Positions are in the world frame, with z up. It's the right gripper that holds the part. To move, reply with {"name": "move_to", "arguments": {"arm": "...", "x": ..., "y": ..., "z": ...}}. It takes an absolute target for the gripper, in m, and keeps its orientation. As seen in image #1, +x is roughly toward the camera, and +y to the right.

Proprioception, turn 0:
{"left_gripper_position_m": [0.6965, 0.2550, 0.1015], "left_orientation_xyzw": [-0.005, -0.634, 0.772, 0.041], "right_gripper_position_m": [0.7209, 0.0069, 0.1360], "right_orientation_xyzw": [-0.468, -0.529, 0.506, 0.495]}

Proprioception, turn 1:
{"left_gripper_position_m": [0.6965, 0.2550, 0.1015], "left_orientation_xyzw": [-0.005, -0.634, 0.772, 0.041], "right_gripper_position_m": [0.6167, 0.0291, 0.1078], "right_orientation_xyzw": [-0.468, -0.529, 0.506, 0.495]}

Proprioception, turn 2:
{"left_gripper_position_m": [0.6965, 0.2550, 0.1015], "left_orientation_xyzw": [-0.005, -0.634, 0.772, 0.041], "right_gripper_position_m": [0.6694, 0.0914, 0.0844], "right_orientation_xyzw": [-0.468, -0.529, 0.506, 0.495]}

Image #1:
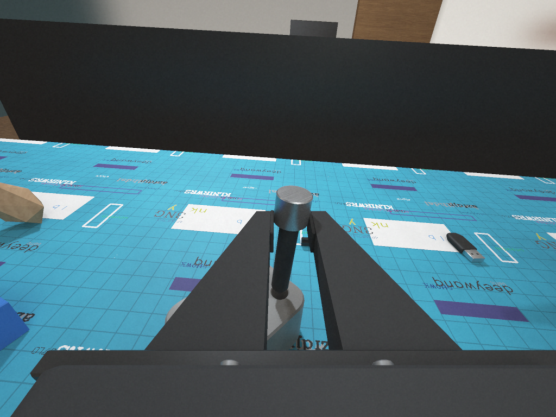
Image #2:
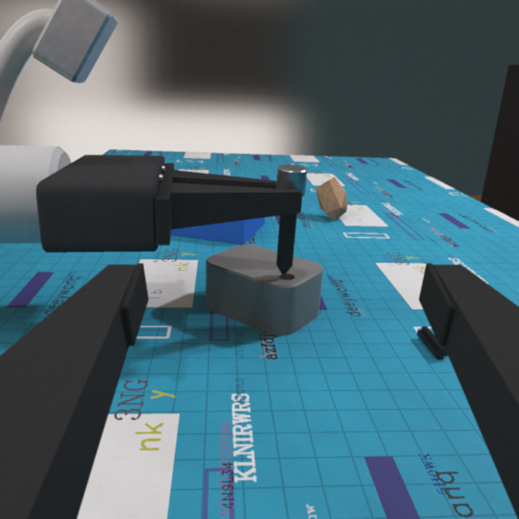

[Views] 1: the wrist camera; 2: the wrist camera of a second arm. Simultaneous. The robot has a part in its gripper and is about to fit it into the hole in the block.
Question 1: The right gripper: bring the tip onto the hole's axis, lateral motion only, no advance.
{"name": "move_to", "arguments": {"arm": "right", "x": 0.6679, "y": 0.0920, "z": 0.0844}}
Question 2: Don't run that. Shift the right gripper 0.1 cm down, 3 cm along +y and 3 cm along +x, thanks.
{"name": "move_to", "arguments": {"arm": "right", "x": 0.6994, "y": 0.1214, "z": 0.0834}}
